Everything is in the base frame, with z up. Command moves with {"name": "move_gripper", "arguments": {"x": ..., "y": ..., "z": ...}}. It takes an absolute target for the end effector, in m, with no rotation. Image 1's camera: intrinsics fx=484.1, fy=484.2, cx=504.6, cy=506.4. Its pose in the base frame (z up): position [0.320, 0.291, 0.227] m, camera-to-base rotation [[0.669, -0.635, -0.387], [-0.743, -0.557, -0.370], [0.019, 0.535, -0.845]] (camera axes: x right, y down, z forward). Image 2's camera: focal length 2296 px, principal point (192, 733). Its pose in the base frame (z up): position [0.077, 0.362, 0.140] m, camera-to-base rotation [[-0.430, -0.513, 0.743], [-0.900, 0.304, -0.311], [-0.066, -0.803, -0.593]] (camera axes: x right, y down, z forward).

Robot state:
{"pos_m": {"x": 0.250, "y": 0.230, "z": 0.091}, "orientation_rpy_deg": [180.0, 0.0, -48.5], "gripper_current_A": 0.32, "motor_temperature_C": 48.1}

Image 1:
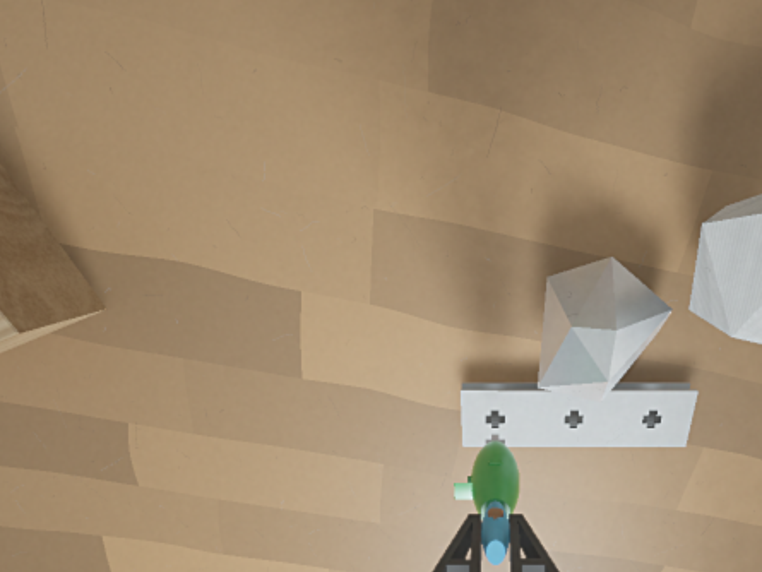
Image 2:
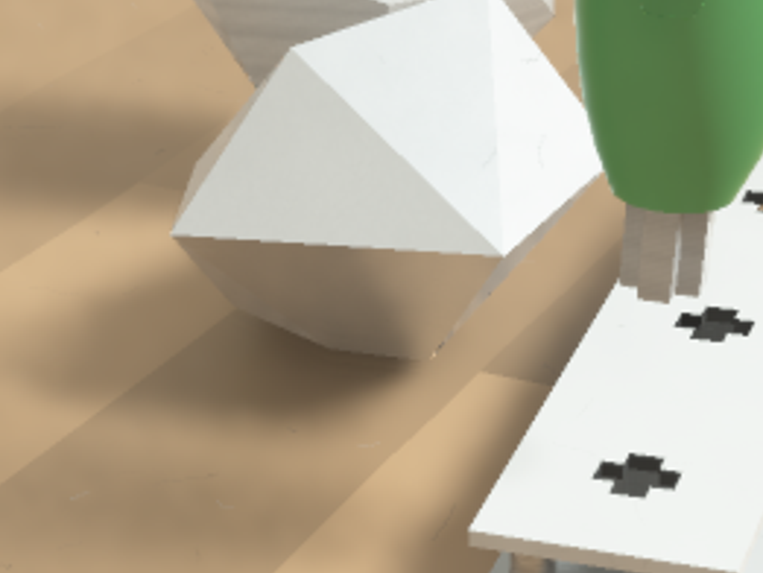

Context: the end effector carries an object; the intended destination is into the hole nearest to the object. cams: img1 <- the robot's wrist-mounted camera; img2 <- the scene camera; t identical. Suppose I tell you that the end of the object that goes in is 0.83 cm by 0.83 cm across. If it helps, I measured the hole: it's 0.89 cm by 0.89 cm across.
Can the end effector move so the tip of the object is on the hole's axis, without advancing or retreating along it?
{"name": "move_gripper", "arguments": {"x": 0.251, "y": 0.231, "z": 0.091}}
